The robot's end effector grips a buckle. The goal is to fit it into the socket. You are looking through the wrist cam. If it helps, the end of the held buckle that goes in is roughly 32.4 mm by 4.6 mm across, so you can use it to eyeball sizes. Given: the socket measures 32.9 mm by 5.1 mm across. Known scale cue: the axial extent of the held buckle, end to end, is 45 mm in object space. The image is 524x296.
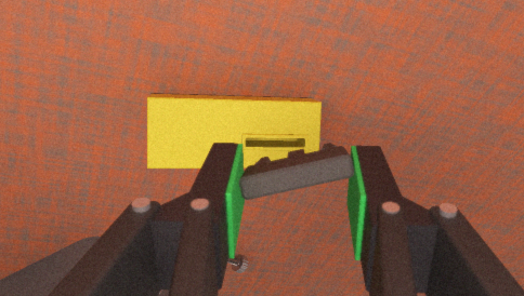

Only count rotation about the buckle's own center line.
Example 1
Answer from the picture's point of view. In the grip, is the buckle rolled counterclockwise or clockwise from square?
counterclockwise
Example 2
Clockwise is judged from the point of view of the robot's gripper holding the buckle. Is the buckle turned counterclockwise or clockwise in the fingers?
counterclockwise
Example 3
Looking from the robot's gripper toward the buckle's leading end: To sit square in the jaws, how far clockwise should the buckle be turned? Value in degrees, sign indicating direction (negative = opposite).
14
